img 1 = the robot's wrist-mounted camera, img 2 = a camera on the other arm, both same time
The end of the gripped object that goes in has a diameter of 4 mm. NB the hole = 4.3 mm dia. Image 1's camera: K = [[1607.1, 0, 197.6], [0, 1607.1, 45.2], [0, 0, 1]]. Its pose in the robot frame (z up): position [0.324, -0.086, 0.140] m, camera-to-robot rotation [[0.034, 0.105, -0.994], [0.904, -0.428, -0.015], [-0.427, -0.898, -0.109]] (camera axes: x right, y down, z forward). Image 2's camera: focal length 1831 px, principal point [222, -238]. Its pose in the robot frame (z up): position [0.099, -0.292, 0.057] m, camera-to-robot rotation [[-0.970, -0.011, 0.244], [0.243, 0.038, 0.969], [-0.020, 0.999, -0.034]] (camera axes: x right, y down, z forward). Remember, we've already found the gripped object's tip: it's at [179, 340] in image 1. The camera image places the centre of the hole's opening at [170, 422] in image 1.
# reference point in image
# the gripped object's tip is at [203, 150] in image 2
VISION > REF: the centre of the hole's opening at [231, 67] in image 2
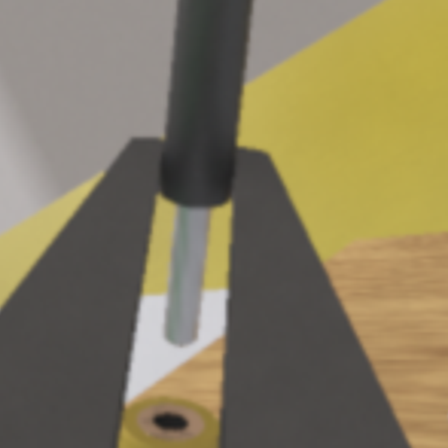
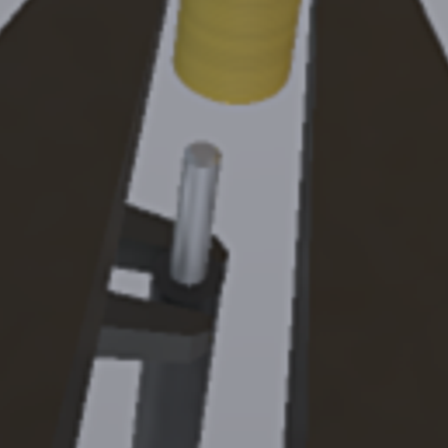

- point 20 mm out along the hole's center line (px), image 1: [186, 266]
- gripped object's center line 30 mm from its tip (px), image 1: [206, 90]
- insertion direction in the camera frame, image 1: [-0.10, 0.95, 0.31]
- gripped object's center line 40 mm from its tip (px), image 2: [170, 411]
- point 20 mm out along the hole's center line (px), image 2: [211, 213]
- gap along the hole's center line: 12 mm
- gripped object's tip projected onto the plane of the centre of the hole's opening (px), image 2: [214, 63]
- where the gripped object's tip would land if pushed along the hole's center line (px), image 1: [170, 430]

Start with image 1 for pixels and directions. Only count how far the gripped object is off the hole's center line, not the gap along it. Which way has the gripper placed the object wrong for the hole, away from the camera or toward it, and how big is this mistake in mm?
Toward the camera, 2 mm.

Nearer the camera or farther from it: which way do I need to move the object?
Farther from it.
